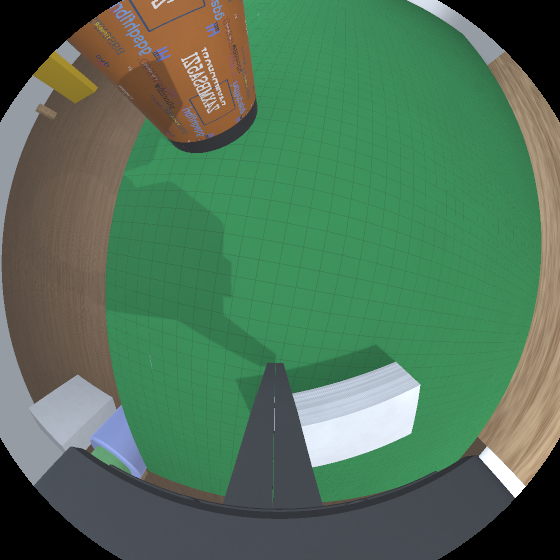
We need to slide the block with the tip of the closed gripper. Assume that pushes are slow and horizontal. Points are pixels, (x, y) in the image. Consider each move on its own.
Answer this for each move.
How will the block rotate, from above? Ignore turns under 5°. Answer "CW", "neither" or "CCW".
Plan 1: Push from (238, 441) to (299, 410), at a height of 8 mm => CW
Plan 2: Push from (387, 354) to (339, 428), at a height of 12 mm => CW
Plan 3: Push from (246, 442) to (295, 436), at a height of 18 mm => neither
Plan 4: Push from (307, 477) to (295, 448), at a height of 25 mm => CW
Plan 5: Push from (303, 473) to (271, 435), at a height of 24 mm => CW
